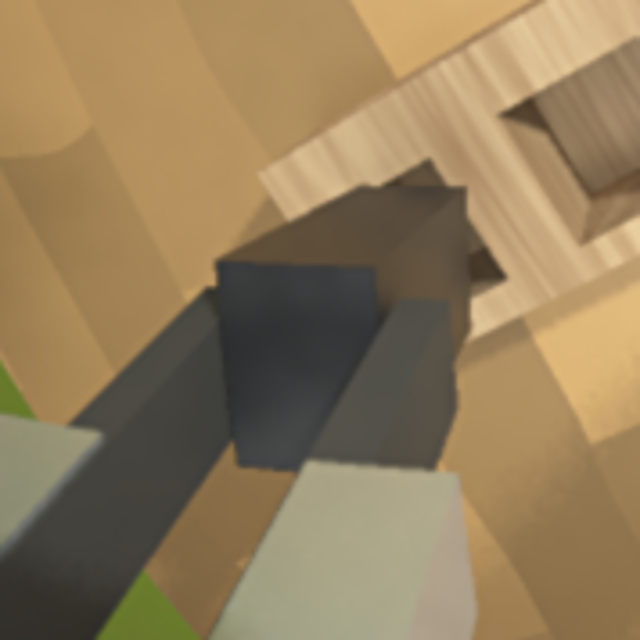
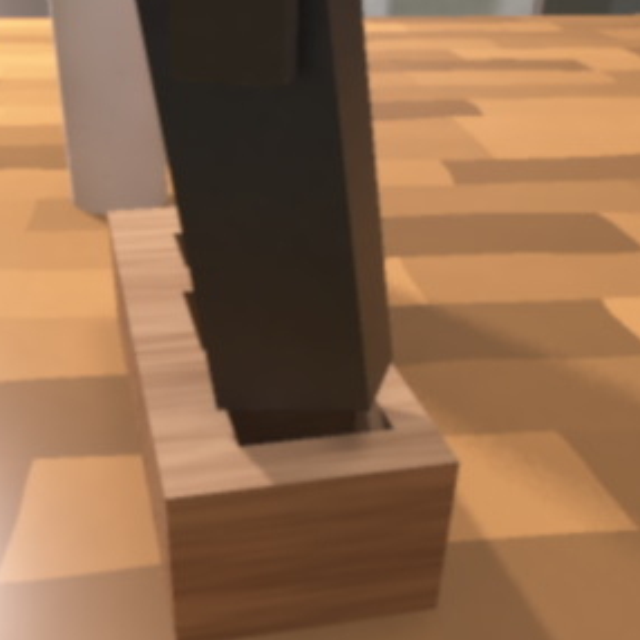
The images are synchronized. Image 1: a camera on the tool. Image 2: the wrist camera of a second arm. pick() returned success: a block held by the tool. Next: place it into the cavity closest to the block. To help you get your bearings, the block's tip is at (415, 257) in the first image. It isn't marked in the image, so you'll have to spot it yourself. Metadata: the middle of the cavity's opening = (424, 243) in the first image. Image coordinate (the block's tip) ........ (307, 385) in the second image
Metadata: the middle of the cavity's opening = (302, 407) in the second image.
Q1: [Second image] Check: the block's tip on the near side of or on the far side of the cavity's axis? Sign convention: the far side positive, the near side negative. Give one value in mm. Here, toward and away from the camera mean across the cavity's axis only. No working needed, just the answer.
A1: -1

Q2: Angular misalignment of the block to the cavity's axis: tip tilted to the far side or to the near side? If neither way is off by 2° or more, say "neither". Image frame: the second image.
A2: near side

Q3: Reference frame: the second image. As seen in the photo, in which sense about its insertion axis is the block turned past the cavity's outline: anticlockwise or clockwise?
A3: clockwise

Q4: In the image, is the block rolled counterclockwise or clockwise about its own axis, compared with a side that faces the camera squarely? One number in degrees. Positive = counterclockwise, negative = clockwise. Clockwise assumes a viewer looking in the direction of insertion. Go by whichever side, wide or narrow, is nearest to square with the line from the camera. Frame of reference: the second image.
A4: -19

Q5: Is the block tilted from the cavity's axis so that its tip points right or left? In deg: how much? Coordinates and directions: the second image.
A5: right, 9°

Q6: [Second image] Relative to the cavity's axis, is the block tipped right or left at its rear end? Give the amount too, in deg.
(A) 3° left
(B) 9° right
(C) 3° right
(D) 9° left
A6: D

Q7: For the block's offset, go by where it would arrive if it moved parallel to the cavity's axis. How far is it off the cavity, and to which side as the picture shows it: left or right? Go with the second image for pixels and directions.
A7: 1 mm to the right
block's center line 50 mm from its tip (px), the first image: (359, 313)
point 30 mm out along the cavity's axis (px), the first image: (392, 294)
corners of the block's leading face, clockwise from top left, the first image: (361, 186), (465, 188), (470, 327), (368, 323)
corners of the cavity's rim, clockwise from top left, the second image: (217, 386), (358, 371), (394, 429), (238, 447)
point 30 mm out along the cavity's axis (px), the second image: (307, 289)
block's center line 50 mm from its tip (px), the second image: (276, 165)
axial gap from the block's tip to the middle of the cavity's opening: 6 mm
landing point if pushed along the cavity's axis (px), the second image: (306, 409)
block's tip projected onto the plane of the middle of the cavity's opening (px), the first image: (421, 247)

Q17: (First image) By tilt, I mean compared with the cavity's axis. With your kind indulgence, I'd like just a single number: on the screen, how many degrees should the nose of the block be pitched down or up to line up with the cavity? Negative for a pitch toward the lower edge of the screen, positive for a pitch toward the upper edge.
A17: +10°
